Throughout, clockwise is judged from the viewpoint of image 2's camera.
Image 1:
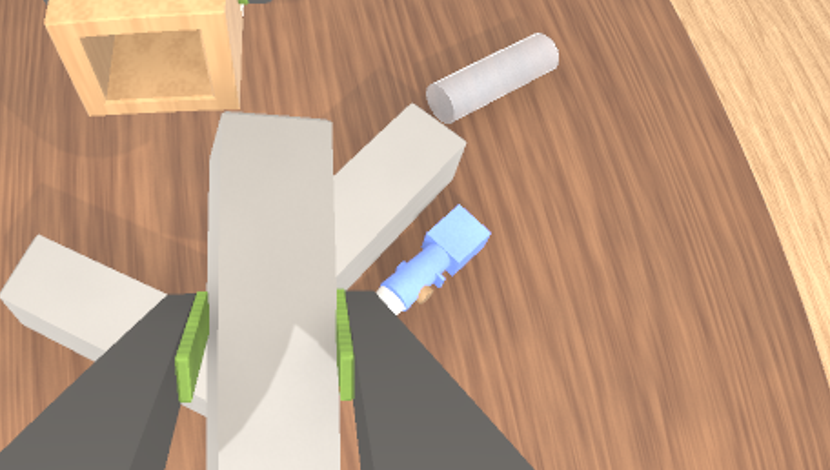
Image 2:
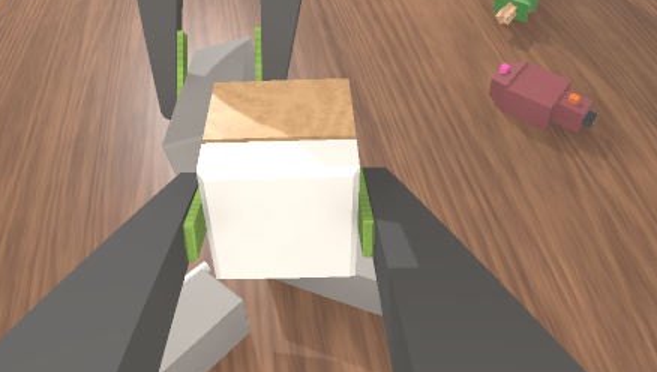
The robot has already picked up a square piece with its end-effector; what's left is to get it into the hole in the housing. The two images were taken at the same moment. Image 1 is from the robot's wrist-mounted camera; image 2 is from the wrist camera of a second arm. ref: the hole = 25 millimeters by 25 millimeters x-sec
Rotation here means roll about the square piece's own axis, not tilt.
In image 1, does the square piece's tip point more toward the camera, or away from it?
away

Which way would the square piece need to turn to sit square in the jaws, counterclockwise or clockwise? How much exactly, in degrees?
clockwise, 13°
